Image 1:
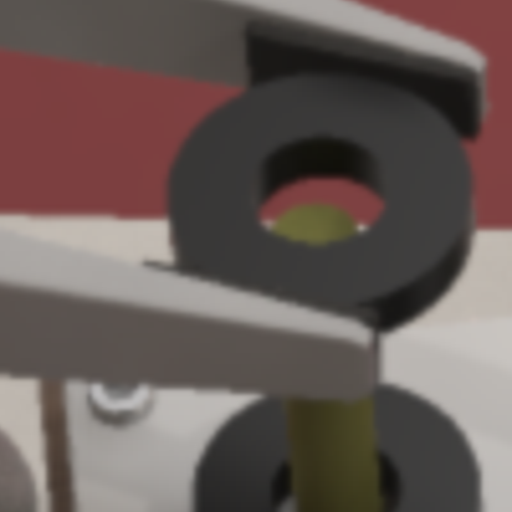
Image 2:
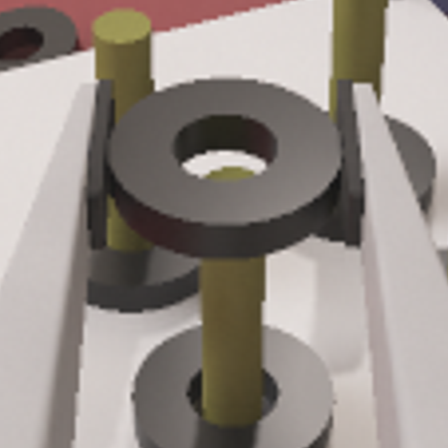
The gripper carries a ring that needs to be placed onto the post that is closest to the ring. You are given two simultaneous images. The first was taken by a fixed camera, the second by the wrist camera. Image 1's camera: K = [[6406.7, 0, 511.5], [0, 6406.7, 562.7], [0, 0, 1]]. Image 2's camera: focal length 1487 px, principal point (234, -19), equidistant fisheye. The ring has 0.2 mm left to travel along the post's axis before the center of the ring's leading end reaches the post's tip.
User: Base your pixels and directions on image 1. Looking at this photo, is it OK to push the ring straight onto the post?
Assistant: Yes. It's lined up and straight, so slide it straight on.
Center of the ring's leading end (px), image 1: (322, 230)
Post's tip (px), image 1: (314, 237)
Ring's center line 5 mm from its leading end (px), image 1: (319, 194)
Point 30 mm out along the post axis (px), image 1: (294, 12)
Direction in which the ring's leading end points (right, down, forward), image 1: [0.03, 0.60, 0.80]
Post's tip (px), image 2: (232, 188)
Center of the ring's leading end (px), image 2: (225, 183)
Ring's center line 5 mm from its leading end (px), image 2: (225, 151)
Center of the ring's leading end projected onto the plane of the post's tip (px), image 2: (225, 185)
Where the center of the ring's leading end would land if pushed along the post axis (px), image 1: (323, 232)
